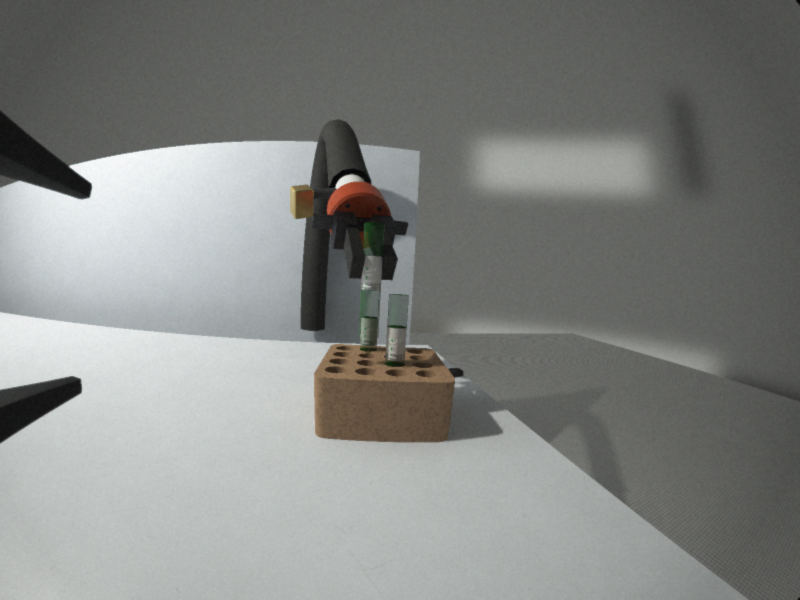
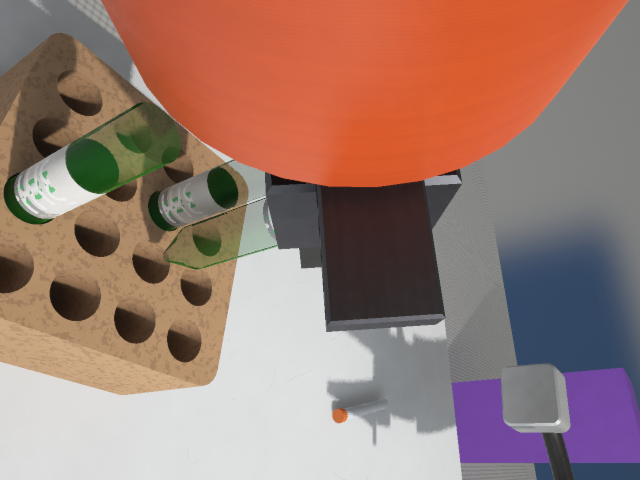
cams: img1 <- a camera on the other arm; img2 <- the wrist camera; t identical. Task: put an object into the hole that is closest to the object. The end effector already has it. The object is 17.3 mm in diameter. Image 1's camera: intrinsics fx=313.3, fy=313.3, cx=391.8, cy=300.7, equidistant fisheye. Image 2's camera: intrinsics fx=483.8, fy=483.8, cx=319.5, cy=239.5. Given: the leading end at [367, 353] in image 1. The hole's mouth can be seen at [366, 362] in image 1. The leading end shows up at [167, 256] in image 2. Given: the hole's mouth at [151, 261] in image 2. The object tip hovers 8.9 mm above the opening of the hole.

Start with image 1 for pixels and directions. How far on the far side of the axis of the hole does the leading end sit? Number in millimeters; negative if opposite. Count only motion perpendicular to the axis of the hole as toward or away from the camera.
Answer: -0.3
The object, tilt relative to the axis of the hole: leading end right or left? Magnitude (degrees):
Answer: 0 degrees
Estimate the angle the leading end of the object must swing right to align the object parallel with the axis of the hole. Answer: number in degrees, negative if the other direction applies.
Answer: 0
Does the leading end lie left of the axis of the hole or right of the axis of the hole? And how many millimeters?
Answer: right, 0.3 mm
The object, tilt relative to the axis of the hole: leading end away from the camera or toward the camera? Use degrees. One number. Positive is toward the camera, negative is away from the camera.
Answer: 0
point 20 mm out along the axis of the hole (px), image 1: [367, 341]
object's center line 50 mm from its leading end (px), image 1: [370, 297]
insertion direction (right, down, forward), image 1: [-0.06, 0.99, 0.09]
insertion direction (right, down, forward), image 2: [-0.83, 0.24, 0.51]
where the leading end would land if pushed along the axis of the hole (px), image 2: [152, 261]
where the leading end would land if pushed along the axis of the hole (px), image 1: [367, 363]
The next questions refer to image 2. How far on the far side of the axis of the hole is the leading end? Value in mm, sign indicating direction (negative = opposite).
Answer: 0.5
